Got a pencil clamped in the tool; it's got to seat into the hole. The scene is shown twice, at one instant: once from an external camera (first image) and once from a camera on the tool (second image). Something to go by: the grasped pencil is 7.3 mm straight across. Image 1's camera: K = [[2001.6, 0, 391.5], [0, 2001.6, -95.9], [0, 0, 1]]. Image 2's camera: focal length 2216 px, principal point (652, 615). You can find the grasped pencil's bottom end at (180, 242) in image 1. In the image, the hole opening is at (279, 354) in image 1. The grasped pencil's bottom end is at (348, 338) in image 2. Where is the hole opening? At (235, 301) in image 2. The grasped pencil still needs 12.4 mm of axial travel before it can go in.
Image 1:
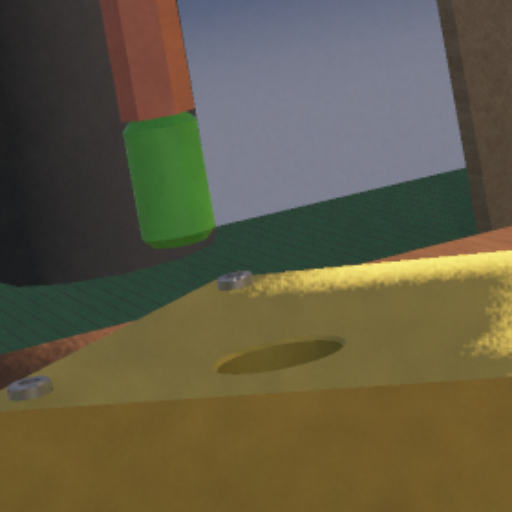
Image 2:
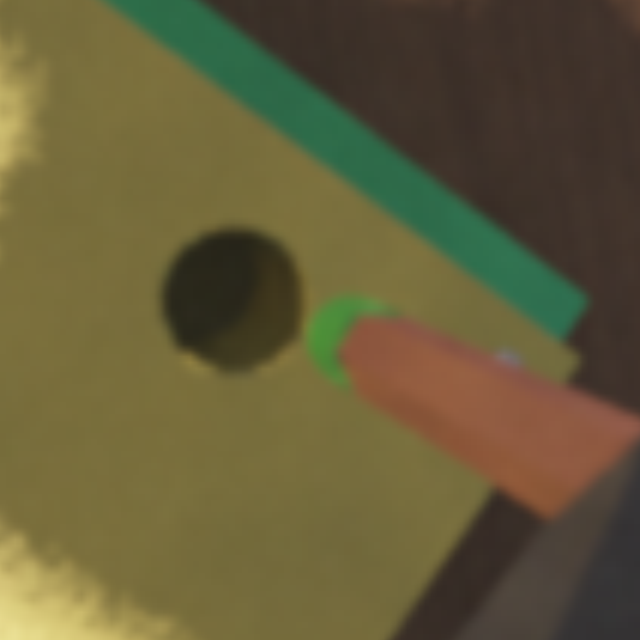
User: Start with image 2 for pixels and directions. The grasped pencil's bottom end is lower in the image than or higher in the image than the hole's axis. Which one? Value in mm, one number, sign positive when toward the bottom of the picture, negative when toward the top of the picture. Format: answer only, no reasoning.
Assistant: 2
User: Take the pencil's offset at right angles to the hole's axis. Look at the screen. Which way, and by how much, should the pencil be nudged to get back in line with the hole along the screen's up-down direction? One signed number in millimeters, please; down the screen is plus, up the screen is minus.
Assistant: -2 mm
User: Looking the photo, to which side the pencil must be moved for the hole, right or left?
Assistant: Left
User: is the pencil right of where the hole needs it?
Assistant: yes
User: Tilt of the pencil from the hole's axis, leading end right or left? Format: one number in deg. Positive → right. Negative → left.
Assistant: 0
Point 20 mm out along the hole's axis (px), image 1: (243, 153)
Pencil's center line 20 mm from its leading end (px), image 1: (144, 41)
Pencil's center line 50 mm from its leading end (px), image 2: (510, 424)
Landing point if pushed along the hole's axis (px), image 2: (319, 323)
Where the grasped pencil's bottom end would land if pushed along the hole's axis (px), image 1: (202, 366)
